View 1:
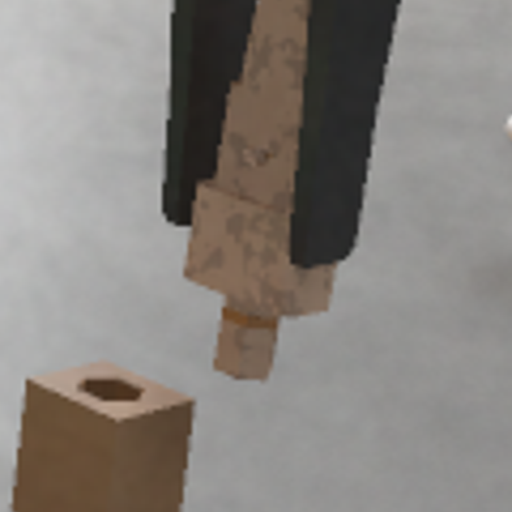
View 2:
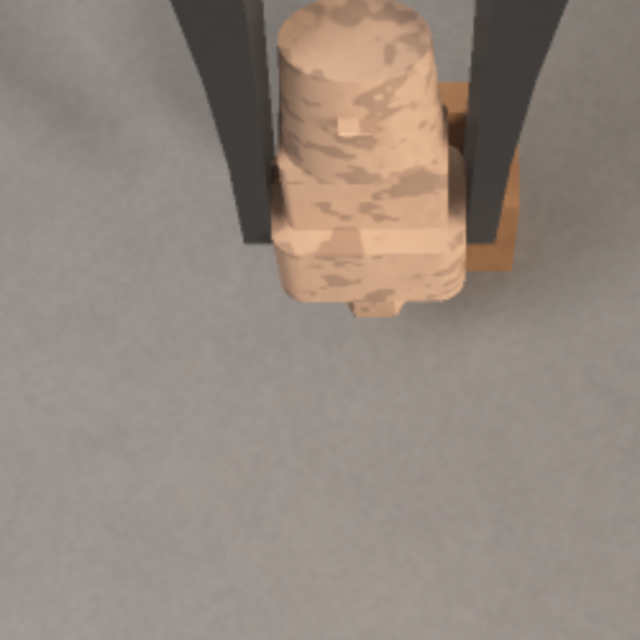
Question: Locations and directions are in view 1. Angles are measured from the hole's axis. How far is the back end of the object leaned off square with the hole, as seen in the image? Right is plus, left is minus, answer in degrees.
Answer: 2°
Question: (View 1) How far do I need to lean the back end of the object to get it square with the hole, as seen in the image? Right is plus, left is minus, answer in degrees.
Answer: -2°
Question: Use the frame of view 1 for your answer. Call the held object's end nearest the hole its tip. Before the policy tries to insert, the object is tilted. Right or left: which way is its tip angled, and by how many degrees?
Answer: Left, 2 degrees
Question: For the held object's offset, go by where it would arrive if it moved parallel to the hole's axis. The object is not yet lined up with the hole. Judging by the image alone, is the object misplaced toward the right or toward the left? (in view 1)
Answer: Toward the right
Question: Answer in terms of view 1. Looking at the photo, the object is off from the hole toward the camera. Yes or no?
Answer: No
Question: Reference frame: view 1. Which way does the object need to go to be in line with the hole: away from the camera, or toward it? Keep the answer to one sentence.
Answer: It needs to go toward the camera.
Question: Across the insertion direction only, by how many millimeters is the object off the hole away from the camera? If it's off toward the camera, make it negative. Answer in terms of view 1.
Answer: +6.9 mm
